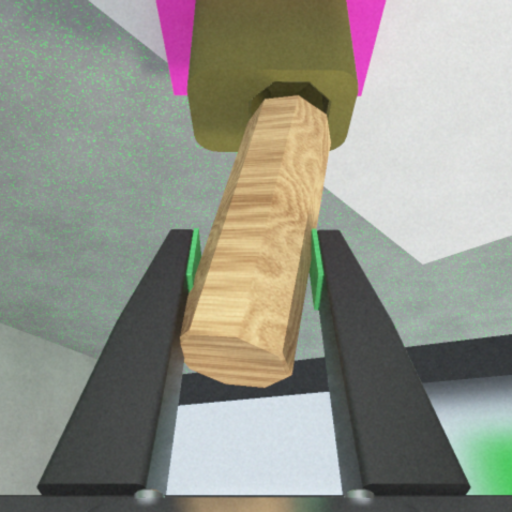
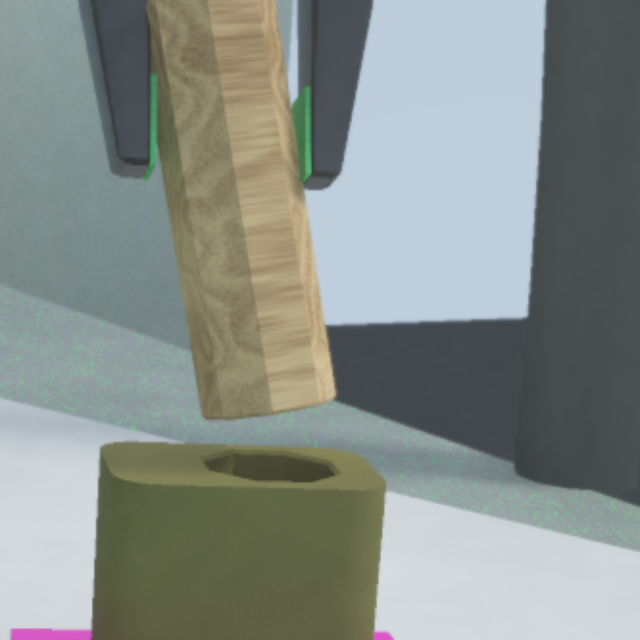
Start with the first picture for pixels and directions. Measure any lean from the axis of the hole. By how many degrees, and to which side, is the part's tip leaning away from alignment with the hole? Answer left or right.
11 degrees, right

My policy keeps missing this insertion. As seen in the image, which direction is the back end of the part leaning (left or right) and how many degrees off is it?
Left, 11 degrees

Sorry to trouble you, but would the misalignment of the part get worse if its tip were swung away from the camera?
Yes

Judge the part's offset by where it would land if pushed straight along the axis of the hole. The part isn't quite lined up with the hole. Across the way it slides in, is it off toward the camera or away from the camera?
toward
